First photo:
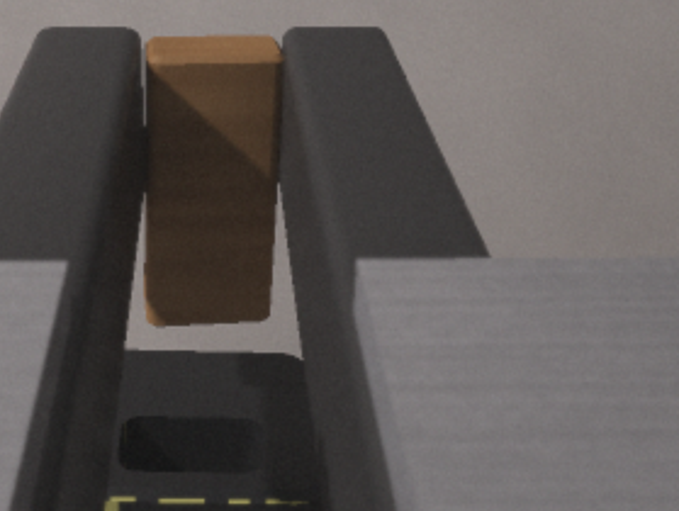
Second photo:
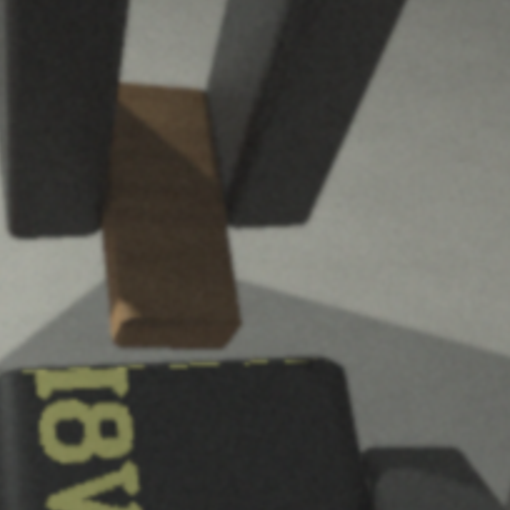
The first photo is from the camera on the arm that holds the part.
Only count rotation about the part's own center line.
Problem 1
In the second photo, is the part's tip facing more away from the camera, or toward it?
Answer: toward

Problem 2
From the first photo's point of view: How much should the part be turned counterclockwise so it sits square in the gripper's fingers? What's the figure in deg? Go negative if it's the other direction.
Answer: -7
